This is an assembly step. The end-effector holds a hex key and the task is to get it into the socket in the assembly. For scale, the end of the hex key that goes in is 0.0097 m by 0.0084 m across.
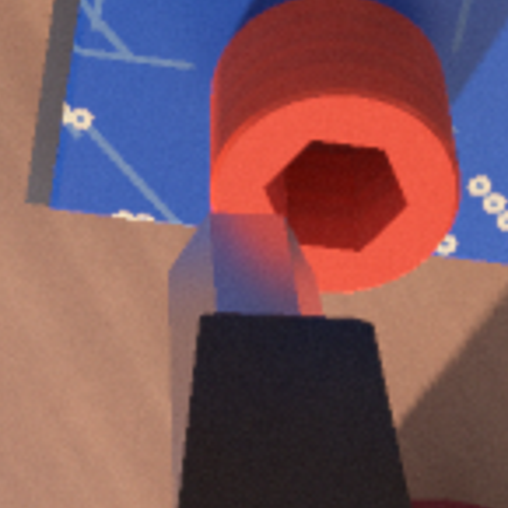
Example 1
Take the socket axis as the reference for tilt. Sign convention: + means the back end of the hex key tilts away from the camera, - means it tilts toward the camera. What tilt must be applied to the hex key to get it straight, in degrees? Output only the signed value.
+16
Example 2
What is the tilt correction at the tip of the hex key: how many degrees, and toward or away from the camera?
16° toward the camera
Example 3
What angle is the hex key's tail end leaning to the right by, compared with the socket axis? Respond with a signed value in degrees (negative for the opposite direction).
3
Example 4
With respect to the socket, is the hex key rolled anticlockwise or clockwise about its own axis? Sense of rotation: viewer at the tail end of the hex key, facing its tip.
Anticlockwise
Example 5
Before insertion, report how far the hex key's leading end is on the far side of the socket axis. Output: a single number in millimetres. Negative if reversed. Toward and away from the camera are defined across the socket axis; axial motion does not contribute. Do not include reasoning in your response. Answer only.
0
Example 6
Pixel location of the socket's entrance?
(336, 196)
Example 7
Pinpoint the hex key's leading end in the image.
(241, 271)
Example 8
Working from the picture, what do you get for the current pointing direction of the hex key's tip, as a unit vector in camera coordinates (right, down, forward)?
[-0.09, -0.22, 0.97]
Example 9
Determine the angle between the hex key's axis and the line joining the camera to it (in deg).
22
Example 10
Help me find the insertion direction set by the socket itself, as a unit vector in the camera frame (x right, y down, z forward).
[-0.05, -0.48, 0.88]
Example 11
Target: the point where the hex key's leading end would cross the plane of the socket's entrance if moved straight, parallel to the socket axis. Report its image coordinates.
(241, 203)
